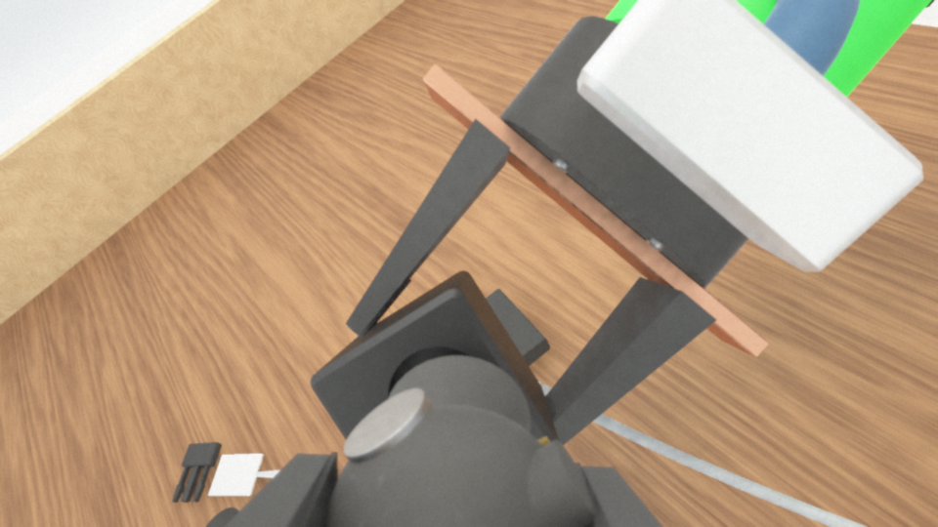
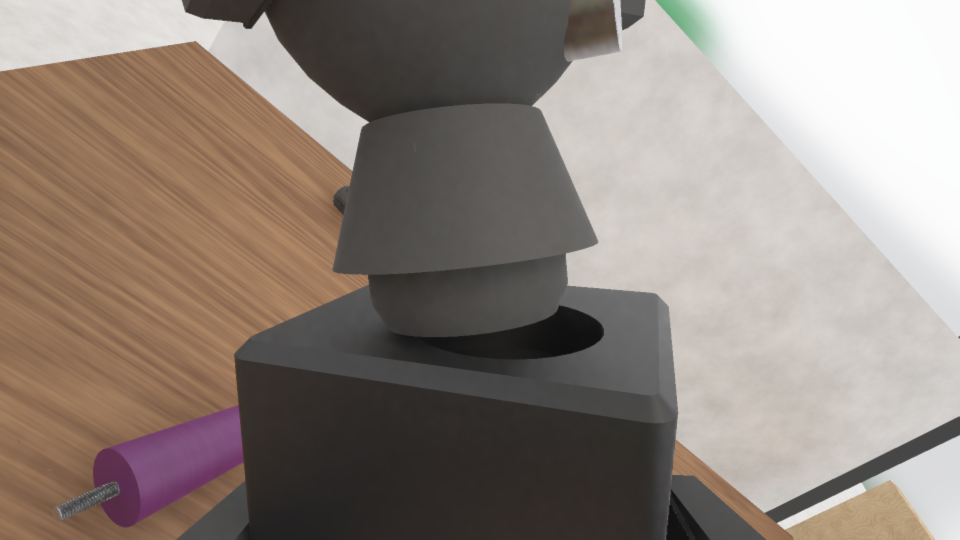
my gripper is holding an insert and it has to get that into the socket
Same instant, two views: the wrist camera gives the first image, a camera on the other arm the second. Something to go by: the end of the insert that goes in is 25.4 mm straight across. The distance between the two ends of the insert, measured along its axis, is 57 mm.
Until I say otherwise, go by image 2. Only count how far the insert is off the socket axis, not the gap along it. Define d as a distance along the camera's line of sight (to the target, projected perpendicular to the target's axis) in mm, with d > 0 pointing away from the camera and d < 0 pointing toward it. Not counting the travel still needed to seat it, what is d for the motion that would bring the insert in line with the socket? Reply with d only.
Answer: 2
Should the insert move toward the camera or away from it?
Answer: away
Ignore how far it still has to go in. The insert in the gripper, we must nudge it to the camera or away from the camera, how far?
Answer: Away from the camera, 2 mm.
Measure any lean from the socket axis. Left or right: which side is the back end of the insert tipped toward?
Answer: Left
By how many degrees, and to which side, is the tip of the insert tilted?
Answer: 7° to the right
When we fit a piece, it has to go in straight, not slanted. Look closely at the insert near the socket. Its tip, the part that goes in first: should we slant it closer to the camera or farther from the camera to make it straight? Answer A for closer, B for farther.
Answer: B
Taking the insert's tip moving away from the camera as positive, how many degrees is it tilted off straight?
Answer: -5°
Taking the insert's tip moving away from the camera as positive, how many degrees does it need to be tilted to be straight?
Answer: 5°
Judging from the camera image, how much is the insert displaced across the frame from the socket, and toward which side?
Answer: 5 mm toward the left
